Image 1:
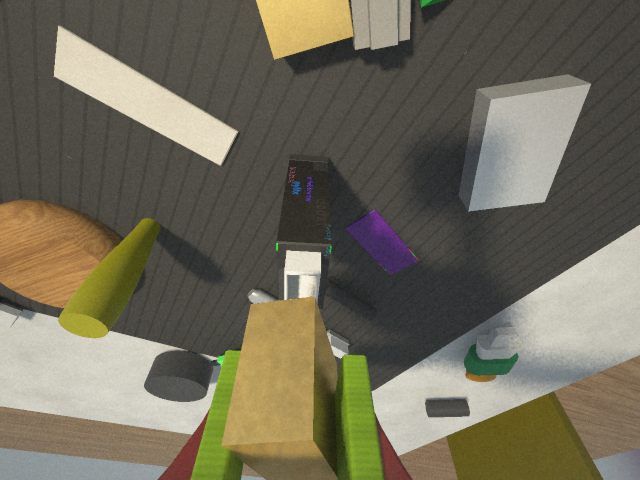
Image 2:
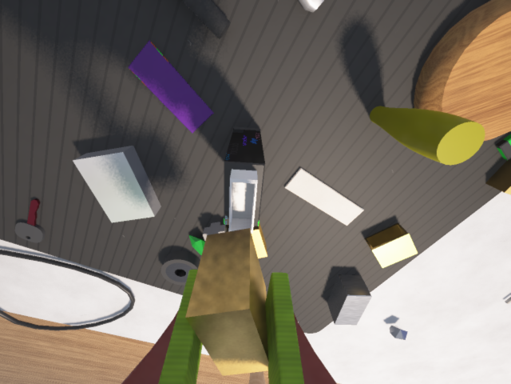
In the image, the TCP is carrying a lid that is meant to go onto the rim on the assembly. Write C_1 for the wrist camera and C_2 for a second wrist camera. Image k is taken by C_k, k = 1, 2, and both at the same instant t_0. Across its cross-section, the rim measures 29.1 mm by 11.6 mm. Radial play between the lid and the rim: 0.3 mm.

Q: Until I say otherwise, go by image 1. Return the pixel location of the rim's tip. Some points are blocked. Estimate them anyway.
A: (300, 300)
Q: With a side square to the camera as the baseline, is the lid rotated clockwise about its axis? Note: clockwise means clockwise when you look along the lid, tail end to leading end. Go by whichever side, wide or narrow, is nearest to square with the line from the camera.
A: No
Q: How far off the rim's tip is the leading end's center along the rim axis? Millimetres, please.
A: 21.3 mm
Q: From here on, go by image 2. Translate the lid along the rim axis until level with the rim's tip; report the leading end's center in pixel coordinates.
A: (241, 227)
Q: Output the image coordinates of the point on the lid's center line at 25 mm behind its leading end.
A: (235, 330)
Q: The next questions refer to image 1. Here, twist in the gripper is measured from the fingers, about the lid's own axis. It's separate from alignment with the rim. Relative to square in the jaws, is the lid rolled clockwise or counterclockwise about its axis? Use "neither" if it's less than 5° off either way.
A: Counterclockwise
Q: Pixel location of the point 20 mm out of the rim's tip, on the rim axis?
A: (298, 353)
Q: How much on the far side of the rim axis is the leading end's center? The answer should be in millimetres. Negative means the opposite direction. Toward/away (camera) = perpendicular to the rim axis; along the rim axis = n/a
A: -11.5
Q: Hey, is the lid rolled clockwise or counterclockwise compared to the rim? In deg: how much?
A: Counterclockwise, 15°
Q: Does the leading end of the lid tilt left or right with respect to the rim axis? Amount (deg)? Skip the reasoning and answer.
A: 0°
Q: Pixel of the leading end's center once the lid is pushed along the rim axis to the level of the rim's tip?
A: (302, 277)
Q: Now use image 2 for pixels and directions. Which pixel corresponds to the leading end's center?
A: (239, 262)
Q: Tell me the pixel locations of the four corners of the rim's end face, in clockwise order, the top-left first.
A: (229, 178), (257, 180), (252, 233), (228, 232)
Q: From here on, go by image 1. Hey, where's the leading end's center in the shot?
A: (298, 336)
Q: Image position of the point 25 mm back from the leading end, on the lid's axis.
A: (292, 443)
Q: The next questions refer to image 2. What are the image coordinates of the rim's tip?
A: (242, 208)
